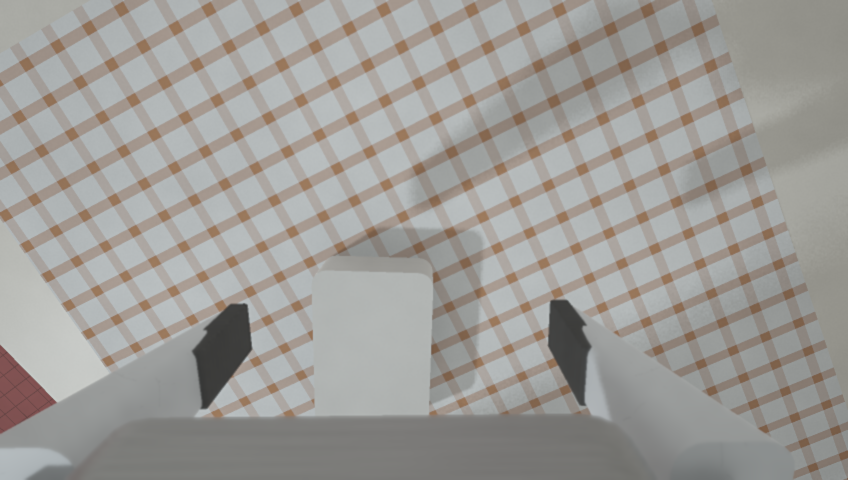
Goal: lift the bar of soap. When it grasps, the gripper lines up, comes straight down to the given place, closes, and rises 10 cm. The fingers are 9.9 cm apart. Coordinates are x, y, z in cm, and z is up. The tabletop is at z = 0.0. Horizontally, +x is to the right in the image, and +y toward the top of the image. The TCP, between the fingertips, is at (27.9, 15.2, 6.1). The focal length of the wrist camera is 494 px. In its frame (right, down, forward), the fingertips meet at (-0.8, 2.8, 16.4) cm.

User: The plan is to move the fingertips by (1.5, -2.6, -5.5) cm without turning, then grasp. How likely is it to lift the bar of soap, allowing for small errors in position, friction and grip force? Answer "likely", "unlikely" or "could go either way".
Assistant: unlikely

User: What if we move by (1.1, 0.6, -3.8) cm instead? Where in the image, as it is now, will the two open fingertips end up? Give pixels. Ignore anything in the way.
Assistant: (308, 274) and (552, 271)
